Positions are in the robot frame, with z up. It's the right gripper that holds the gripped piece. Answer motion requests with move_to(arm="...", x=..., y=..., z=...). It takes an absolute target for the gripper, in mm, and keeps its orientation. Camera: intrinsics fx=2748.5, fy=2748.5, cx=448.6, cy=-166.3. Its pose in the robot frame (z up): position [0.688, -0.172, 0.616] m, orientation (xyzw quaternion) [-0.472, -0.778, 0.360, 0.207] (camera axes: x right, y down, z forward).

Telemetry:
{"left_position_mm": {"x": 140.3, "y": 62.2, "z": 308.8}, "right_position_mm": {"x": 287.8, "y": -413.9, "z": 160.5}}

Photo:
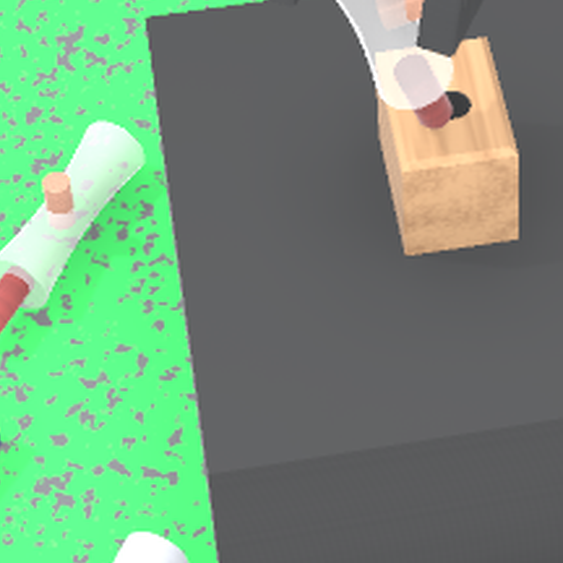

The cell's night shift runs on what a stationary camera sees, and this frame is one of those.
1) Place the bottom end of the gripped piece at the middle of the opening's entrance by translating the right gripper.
move_to(arm="right", x=280.7, y=-413.7, z=158.3)
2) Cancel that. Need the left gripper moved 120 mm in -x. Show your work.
Now at {"x": 140.3, "y": 62.2, "z": 308.8}
Move by {"x": -120.0, "y": 0.0, "z": 0.0}
x: 140.3 - 120.0 = 20.3
y: 62.2 + 0.0 = 62.2
z: 308.8 + 0.0 = 308.8
Final answer: move_to(arm="left", x=20.3, y=62.2, z=308.8)
